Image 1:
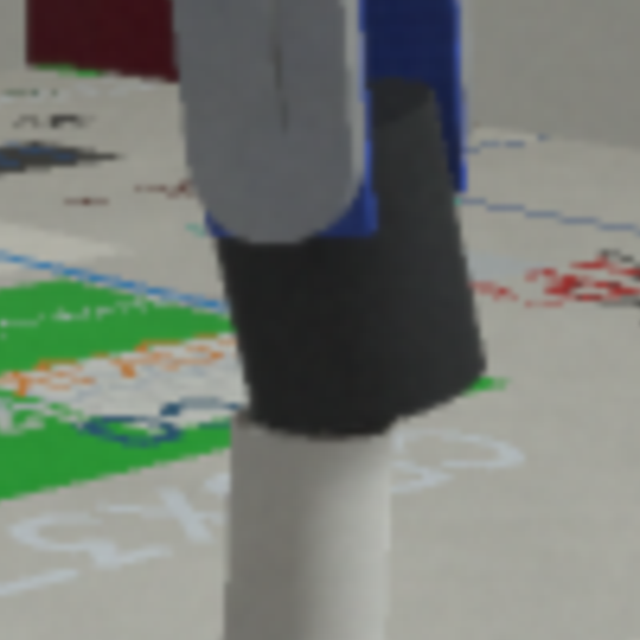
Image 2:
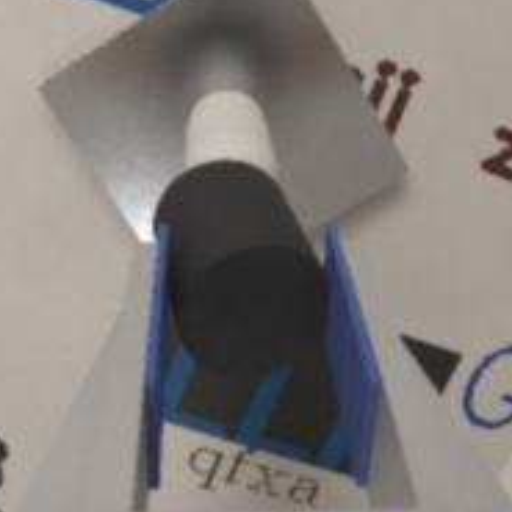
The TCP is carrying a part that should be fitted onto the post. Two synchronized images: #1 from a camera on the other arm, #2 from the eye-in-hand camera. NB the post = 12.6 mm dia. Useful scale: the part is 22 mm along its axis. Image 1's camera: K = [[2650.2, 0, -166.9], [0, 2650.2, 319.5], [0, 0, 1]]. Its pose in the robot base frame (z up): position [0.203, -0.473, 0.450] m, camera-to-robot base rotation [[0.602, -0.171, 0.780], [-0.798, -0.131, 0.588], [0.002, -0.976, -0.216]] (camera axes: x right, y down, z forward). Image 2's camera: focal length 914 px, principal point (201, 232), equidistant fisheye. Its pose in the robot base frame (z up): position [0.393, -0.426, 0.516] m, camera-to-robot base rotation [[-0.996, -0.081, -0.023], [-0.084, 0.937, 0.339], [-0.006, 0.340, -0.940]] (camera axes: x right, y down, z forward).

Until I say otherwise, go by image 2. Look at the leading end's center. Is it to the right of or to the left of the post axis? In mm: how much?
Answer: 2.1 mm left

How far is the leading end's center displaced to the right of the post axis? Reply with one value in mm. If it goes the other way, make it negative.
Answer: -2.1

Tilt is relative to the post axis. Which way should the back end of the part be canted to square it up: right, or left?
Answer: It should be canted left.

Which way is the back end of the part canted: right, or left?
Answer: It's canted right.

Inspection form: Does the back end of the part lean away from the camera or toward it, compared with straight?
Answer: The back end leans 11° away from the camera.

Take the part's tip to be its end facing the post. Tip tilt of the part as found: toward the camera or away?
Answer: As found, the tip is tilted 11° toward the camera.
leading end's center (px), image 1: (367, 387)
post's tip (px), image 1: (312, 416)
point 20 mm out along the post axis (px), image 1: (323, 162)
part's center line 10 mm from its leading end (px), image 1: (342, 266)
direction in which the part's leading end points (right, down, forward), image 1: [0.24, 0.93, 0.27]
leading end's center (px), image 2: (219, 220)
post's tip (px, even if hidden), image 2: (236, 238)
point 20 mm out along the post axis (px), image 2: (241, 297)
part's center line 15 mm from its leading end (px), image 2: (243, 281)
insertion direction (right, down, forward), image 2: [0.01, -0.34, 0.94]
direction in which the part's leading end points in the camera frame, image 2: [-0.17, -0.50, 0.85]
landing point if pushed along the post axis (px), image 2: (219, 214)
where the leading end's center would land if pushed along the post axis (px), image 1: (365, 416)
